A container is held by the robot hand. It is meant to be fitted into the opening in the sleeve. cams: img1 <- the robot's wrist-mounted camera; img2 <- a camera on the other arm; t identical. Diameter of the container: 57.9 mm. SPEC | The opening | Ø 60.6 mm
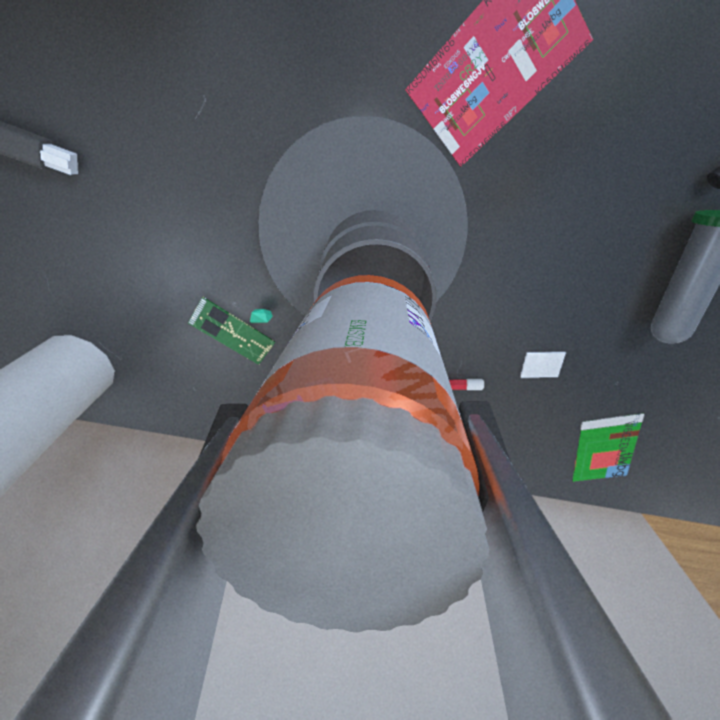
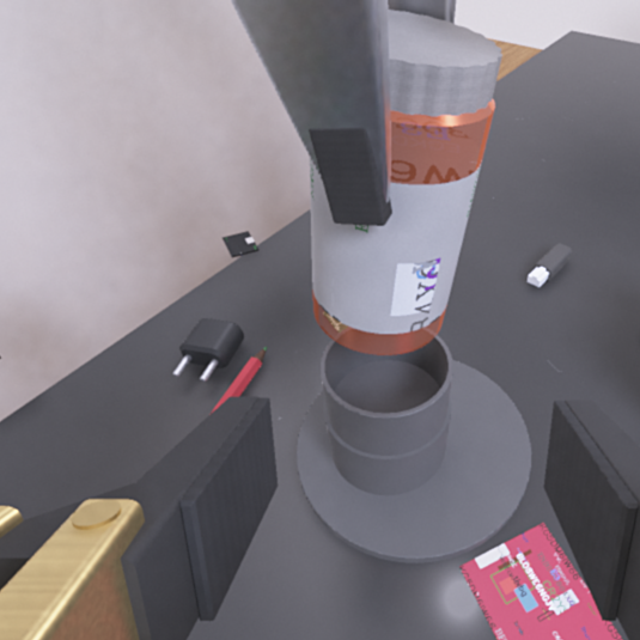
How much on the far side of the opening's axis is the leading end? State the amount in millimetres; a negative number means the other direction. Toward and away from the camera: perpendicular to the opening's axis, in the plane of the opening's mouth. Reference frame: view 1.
4.5
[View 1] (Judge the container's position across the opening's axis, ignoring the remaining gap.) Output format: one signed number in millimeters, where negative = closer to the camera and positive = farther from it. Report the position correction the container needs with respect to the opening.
-4.5
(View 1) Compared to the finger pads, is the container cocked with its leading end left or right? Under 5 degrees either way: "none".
none
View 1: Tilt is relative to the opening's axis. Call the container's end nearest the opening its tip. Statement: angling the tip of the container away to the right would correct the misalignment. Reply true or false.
false
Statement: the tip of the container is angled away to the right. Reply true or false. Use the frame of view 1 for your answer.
true
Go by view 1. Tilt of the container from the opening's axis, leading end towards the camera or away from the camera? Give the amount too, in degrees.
Away, 6 degrees
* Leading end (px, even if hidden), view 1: (367, 336)
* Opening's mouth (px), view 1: (374, 302)
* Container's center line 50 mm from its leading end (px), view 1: (360, 393)
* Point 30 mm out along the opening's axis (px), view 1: (376, 328)
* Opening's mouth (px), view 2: (387, 362)
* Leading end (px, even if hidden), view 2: (379, 311)
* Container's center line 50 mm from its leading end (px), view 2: (390, 211)
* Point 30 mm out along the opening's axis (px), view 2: (386, 317)
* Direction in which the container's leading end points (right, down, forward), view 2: [-0.15, 0.68, 0.72]
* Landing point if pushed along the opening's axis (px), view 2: (380, 354)
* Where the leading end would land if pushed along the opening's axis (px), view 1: (367, 311)
